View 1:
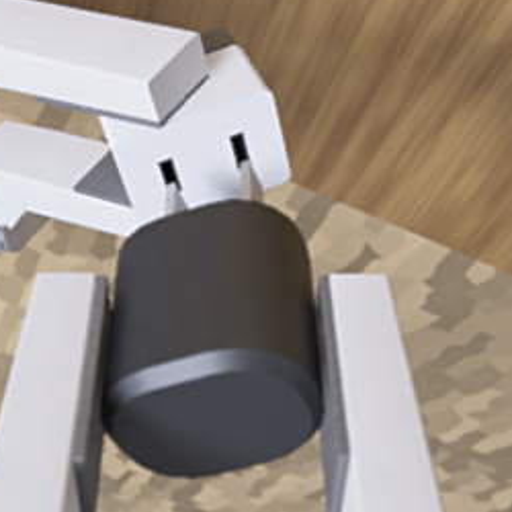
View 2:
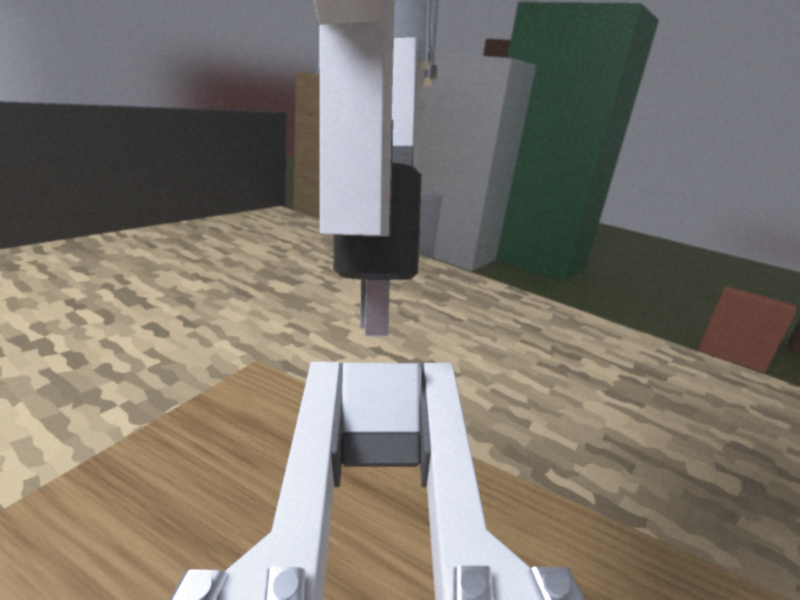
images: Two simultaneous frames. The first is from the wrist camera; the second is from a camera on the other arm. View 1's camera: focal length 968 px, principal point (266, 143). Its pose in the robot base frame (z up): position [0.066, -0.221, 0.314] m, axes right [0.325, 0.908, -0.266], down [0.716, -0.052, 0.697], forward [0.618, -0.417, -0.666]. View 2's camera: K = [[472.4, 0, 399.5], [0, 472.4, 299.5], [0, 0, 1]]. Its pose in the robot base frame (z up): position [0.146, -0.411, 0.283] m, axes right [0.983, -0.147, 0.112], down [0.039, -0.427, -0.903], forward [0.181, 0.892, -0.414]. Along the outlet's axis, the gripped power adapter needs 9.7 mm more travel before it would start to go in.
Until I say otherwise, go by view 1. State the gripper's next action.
Tilt the gripped power adapter's tail end 17° right, pivoting on its tip. Roll it 9° clockwise, as seen from its tail end. Move the gripped power adapter 2.7 mm to the far side. Then guide it straight in.
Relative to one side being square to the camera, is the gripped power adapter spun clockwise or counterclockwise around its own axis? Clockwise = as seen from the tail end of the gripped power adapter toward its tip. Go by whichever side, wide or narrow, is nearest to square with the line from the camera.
Counterclockwise
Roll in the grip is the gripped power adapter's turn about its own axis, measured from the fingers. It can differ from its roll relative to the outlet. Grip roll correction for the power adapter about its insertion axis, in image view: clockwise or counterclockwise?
clockwise
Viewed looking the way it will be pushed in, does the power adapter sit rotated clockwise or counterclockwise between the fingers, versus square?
counterclockwise
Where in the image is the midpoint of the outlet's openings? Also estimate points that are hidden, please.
(205, 163)
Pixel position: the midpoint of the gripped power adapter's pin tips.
(214, 185)
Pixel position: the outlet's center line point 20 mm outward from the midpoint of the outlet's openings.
(240, 235)
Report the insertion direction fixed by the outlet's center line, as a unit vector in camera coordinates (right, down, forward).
[-0.32, -0.53, 0.78]
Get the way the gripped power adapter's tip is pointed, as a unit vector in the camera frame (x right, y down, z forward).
[-0.04, -0.62, 0.78]
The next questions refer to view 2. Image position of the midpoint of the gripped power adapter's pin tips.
(373, 332)
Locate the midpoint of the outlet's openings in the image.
(382, 366)
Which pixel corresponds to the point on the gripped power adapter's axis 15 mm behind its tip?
(374, 279)
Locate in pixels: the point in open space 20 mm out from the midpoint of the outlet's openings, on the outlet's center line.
(382, 297)
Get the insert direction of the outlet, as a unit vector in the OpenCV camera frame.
[0.00, 0.98, -0.19]
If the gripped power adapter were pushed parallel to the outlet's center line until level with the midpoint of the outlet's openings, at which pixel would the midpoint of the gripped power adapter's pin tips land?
(372, 366)
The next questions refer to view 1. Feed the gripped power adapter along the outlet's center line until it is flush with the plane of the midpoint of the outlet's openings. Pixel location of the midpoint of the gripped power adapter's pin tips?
(198, 152)
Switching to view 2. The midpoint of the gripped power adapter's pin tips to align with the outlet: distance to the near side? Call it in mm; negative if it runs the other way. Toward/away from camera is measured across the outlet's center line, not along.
-0.5
